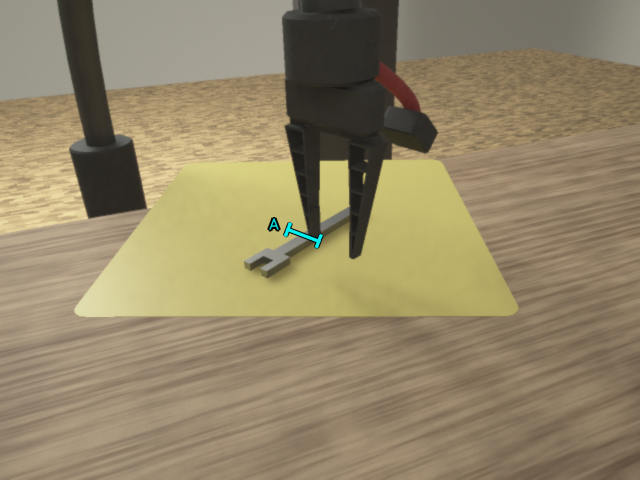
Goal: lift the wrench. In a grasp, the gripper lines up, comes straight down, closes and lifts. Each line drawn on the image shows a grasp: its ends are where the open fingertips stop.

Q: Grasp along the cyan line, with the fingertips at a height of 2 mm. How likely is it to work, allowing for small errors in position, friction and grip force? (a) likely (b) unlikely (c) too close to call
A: a

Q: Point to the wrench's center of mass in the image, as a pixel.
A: (307, 238)
